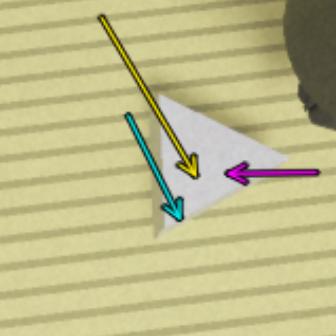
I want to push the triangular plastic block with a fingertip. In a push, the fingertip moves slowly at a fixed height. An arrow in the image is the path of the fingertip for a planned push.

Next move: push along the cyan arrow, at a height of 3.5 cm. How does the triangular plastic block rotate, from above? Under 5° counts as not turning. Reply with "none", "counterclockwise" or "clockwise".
counterclockwise
